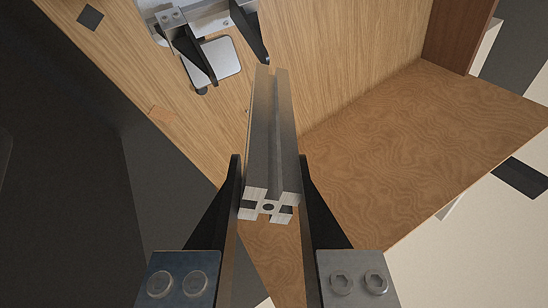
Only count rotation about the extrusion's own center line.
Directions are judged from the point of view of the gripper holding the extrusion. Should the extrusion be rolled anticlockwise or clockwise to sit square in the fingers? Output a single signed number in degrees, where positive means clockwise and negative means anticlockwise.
-13
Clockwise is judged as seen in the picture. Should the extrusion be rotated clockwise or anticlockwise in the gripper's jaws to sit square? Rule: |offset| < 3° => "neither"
anticlockwise
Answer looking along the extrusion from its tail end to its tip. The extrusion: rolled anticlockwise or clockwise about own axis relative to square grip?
clockwise
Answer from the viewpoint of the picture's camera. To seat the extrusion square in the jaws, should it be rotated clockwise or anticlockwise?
anticlockwise
